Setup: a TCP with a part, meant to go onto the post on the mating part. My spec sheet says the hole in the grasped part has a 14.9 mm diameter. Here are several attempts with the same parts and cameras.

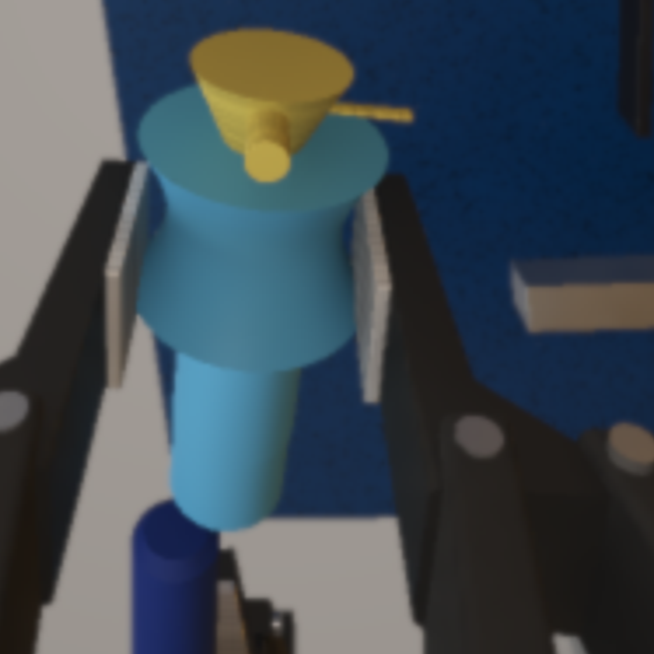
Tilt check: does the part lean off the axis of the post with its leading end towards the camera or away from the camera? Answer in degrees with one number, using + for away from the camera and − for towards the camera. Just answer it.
0
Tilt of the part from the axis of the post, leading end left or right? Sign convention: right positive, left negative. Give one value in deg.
-3
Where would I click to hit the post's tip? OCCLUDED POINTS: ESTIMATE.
[176, 528]

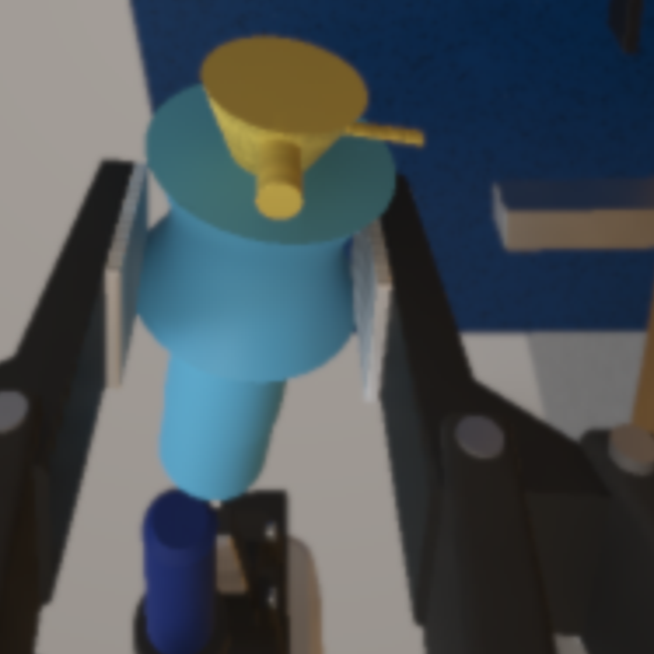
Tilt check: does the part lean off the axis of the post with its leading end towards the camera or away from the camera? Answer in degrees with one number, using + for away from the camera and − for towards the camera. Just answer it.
-3
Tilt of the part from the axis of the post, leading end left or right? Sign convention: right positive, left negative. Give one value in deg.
-7
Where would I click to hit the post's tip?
[180, 519]

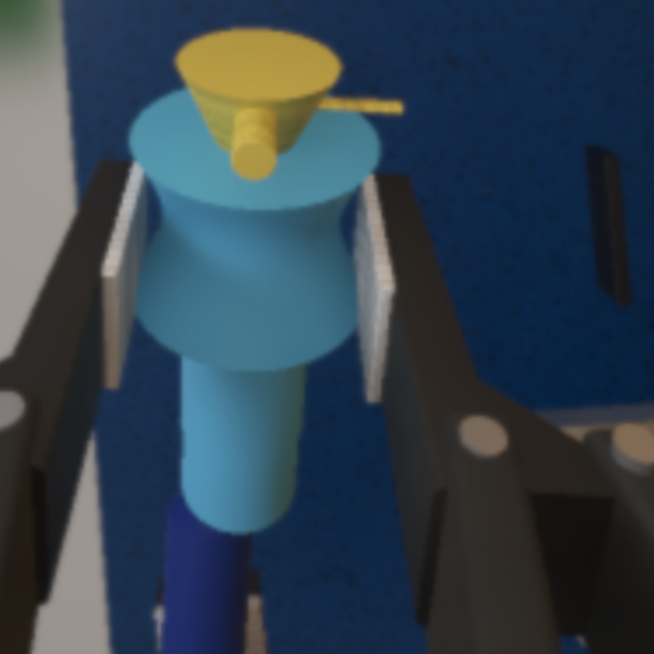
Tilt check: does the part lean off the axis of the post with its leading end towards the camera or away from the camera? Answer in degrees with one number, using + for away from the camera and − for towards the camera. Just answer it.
17
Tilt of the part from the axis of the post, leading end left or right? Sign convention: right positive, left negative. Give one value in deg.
1
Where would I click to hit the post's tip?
[212, 496]

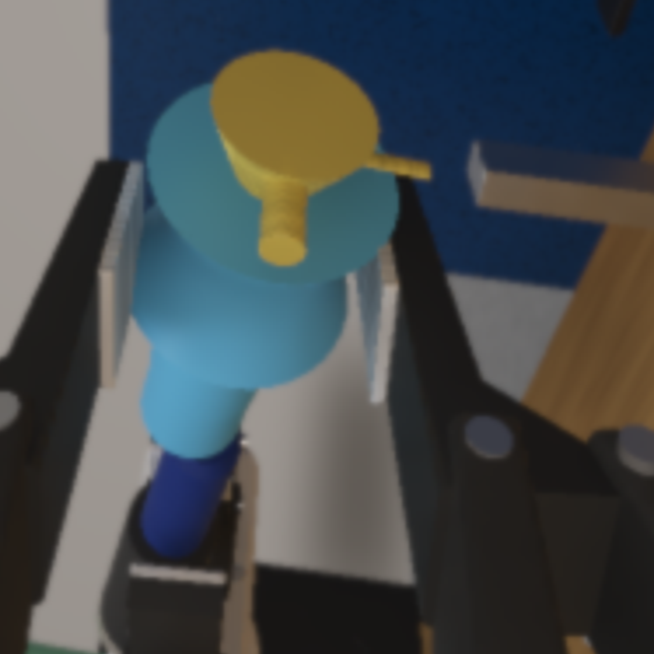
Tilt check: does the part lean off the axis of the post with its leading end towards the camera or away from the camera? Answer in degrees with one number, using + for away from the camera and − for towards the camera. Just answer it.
0
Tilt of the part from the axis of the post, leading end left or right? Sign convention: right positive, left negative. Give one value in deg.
0
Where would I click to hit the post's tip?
[207, 435]

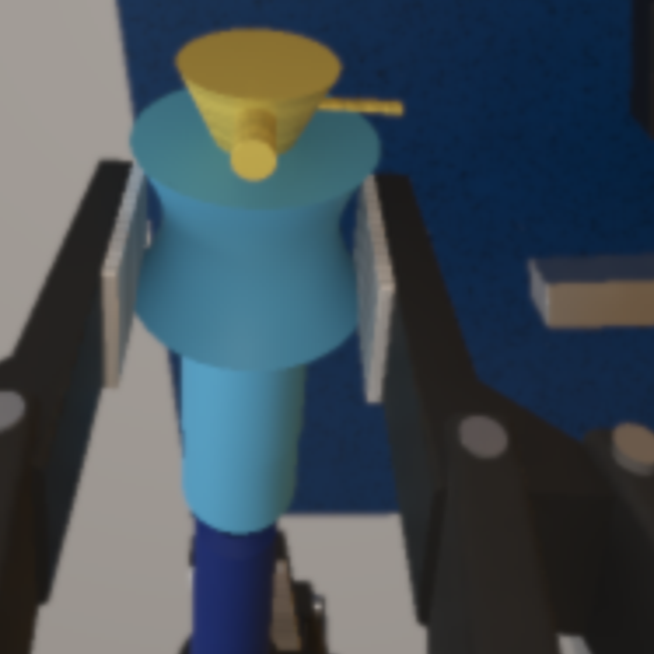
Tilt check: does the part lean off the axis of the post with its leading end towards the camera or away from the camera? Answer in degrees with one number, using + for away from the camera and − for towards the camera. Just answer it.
0
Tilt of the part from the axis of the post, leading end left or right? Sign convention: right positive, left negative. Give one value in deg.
0
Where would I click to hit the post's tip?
[237, 509]

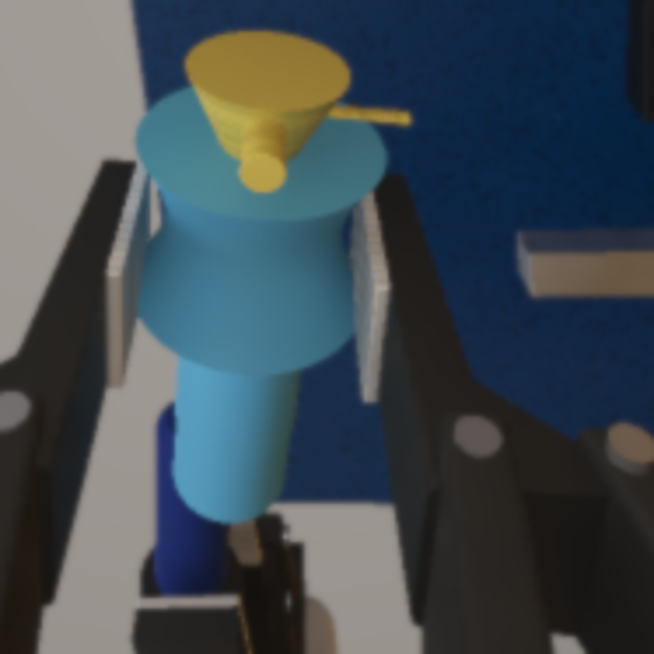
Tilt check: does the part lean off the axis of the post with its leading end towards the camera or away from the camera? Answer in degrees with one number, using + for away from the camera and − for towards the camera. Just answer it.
3
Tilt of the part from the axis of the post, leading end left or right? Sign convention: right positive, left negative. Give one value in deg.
-2
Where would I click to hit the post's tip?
[195, 417]

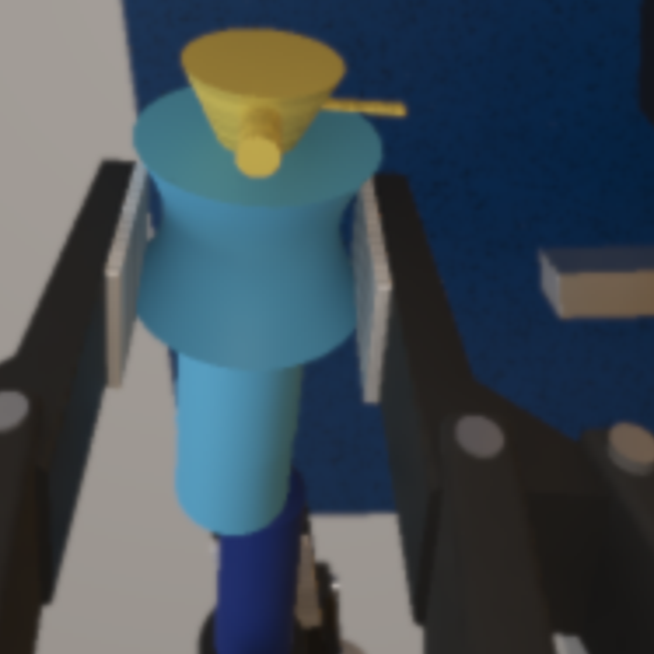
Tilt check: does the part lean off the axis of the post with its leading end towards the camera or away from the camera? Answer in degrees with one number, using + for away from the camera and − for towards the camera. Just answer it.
0
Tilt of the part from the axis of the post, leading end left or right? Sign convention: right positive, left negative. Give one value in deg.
-1
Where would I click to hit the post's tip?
[264, 479]

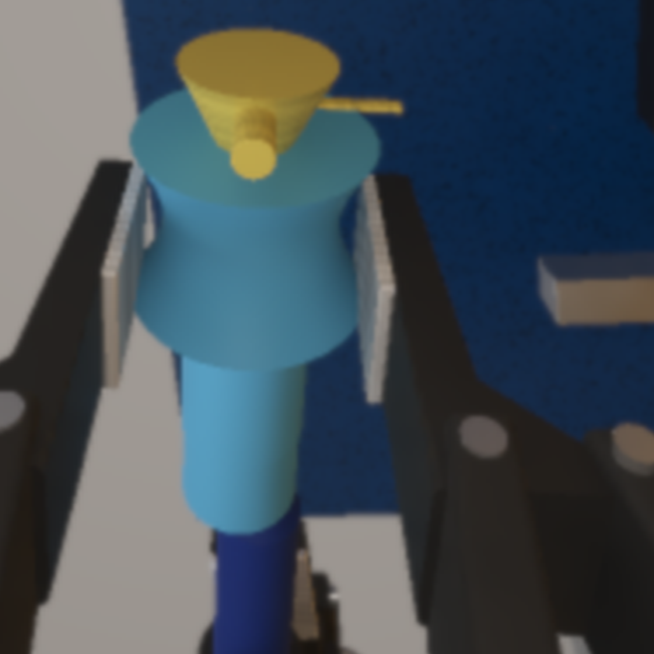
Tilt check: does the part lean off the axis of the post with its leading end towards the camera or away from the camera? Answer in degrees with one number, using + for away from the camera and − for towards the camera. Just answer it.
0
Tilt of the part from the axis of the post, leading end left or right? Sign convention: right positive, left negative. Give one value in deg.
0
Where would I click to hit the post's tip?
[260, 497]
